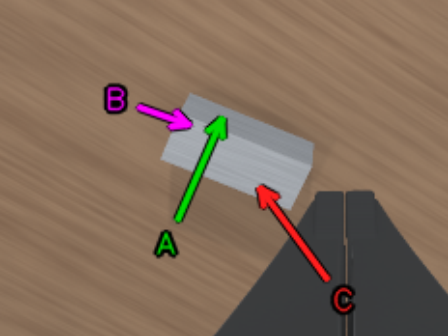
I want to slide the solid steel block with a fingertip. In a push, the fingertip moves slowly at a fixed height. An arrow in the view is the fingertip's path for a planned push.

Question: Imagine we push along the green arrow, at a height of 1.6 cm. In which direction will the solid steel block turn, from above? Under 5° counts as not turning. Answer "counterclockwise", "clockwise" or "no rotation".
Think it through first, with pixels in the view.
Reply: The push goes from (178, 219) to (221, 119).
In the view, it goes mostly up.
The center of mass is at (239, 150). Projected to the push's height, it's at (237, 157).
The push's line passes left of the center of mass.
Pushing up, left of the center of mass, turns it clockwise.
Answer: clockwise
